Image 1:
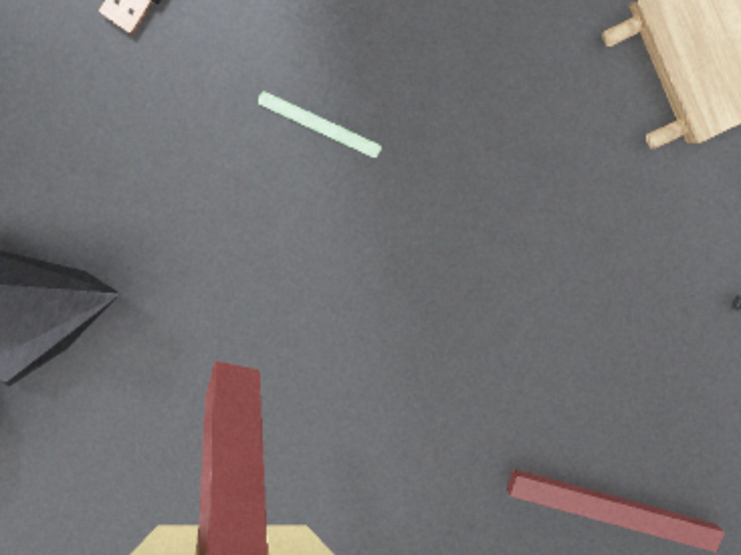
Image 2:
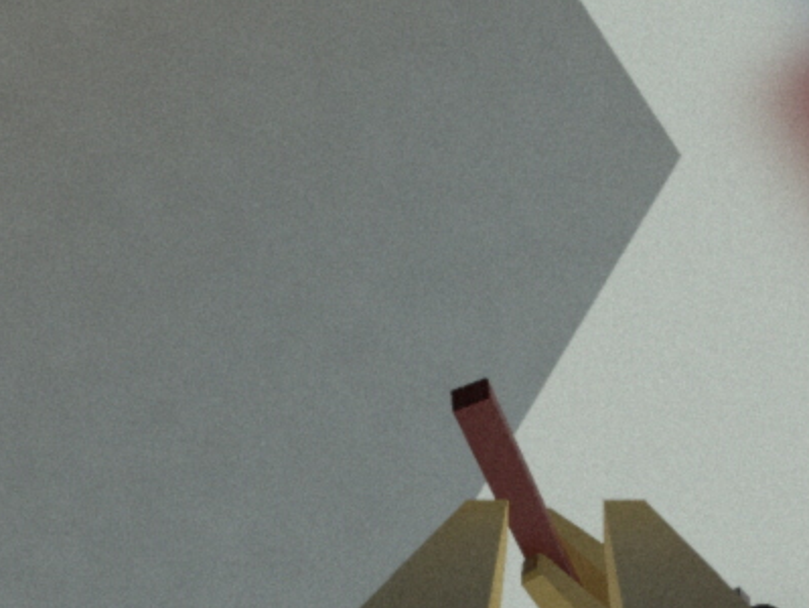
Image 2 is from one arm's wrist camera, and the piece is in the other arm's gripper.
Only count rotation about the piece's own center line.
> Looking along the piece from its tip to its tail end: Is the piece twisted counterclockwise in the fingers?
Yes

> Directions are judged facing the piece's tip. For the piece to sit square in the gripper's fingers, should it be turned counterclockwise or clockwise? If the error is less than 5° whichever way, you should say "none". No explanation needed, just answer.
Clockwise

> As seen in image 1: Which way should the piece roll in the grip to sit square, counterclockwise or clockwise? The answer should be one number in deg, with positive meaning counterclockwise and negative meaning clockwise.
13.2

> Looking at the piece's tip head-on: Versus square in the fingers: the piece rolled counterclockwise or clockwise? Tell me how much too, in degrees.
13.2° counterclockwise
